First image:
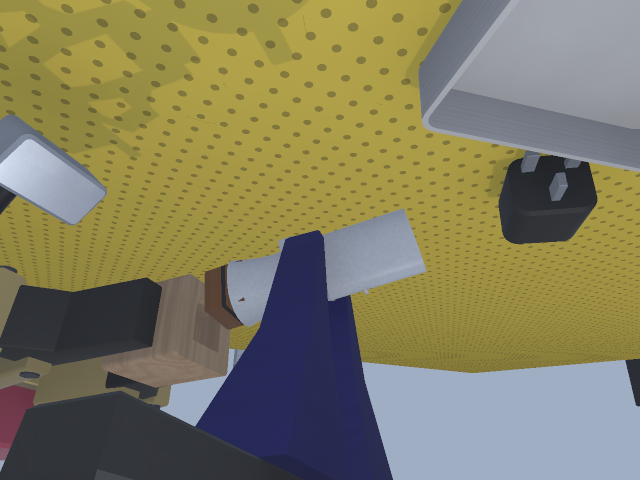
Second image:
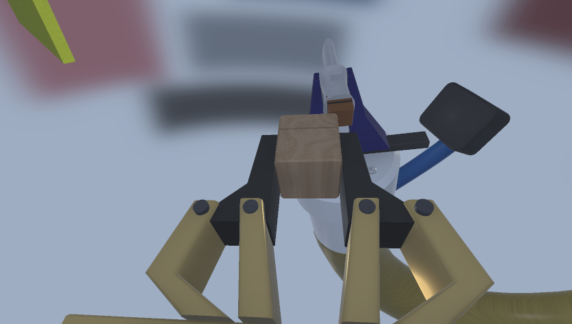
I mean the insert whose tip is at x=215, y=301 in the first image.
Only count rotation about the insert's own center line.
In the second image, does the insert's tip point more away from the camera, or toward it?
Toward

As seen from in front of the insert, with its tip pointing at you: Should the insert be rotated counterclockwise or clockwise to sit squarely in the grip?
Counterclockwise

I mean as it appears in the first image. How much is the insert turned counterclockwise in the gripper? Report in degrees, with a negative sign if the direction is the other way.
+5

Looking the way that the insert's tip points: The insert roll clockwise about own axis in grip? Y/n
No
